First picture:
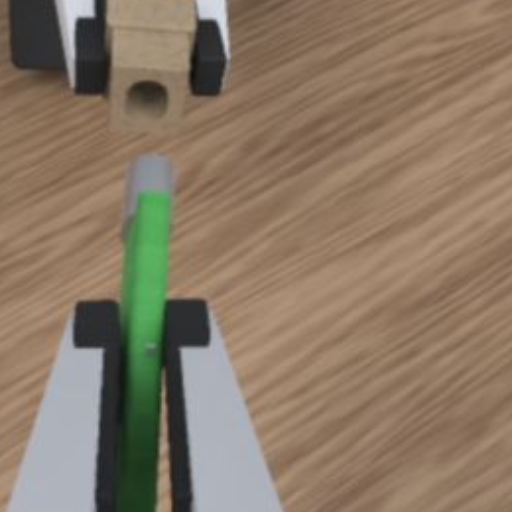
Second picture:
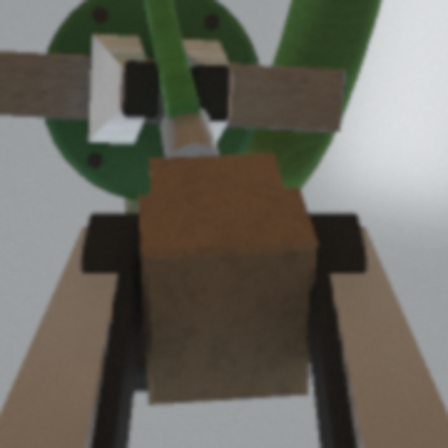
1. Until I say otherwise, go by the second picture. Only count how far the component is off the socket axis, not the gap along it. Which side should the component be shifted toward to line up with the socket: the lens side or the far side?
the lens side
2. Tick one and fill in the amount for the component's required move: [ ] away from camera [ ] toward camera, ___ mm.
Toward camera, 10 mm
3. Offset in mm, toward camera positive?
-10 mm
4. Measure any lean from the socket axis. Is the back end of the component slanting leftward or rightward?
It slants leftward.
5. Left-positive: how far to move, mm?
-1 mm
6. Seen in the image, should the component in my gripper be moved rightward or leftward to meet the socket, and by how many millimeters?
Rightward, 1 mm
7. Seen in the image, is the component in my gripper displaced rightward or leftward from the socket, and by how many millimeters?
Leftward, 1 mm
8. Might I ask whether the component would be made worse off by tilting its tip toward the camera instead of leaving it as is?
No
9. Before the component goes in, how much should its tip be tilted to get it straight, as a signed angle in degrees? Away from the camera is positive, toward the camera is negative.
-2°
